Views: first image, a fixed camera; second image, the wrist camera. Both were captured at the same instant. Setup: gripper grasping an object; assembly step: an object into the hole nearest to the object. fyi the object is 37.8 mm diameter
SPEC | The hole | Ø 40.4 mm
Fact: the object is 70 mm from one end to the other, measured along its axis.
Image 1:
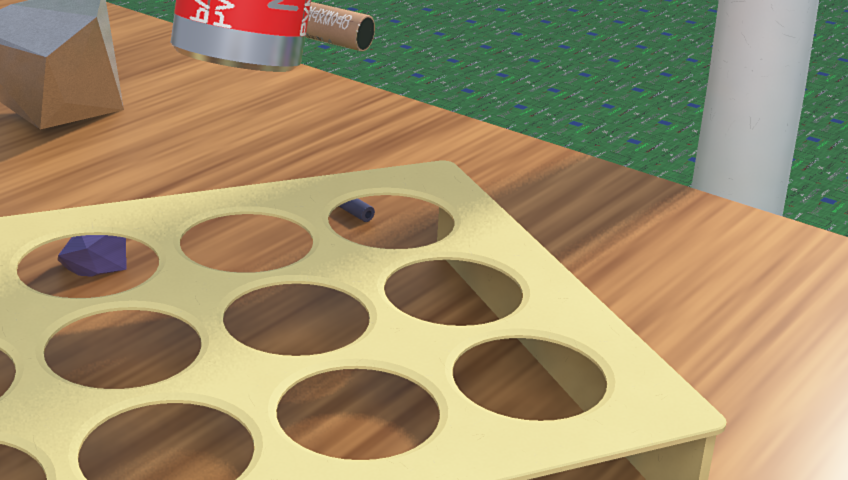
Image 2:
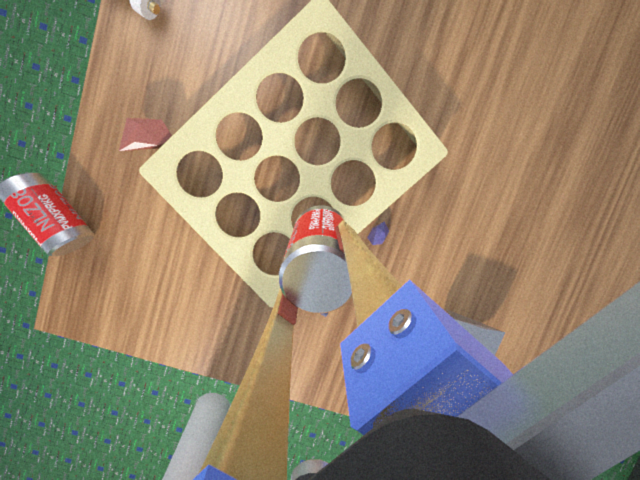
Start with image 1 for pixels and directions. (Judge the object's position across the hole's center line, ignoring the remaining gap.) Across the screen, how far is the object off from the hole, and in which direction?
2.8 mm to the left
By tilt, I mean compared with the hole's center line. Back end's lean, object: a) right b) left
a
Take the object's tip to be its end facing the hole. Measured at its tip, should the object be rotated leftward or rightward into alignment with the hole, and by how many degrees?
Rightward, 9°
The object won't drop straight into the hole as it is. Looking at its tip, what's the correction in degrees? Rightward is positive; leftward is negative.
+9°
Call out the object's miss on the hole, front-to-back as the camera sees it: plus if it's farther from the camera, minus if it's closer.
+6.7 mm
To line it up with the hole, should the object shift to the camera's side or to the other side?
the camera's side
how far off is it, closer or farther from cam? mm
farther, 6.7 mm
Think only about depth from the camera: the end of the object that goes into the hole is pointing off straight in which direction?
Toward the camera
